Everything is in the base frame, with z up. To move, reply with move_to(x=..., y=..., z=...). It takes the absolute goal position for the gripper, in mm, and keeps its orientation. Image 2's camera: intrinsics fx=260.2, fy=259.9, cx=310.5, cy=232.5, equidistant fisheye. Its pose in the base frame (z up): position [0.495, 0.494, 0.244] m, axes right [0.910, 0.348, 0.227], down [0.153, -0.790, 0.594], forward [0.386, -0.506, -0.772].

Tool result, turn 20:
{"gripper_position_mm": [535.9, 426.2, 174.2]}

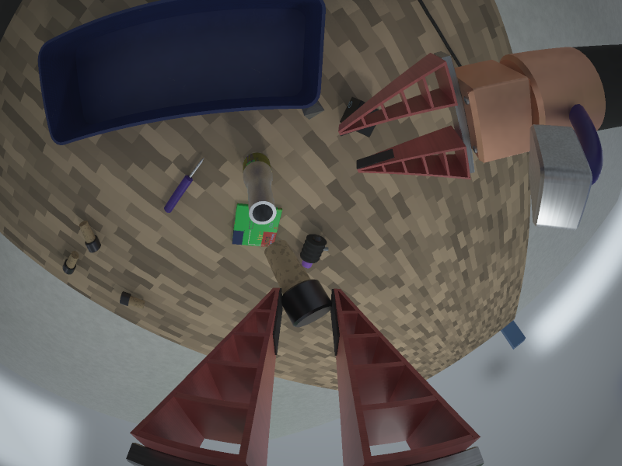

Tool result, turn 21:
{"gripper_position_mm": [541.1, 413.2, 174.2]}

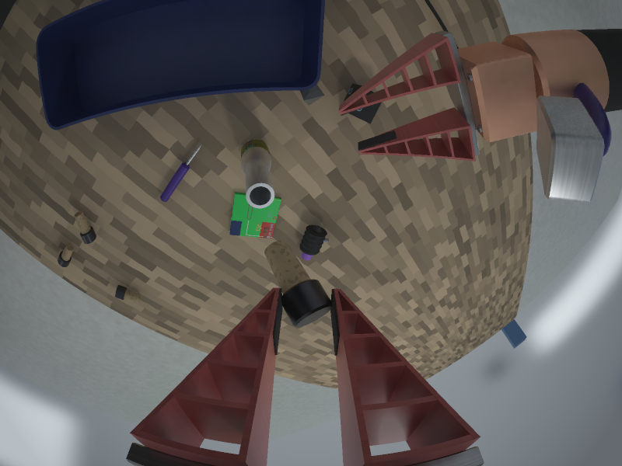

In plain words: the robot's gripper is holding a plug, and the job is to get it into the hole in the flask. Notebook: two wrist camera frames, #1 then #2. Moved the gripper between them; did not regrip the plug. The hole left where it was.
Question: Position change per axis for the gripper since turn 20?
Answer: [5.2, -13.0, 0.0]

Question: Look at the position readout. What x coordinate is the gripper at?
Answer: 541.1 mm

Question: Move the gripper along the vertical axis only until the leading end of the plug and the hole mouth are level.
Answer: move_to(x=541.1, y=413.2, z=113.8)
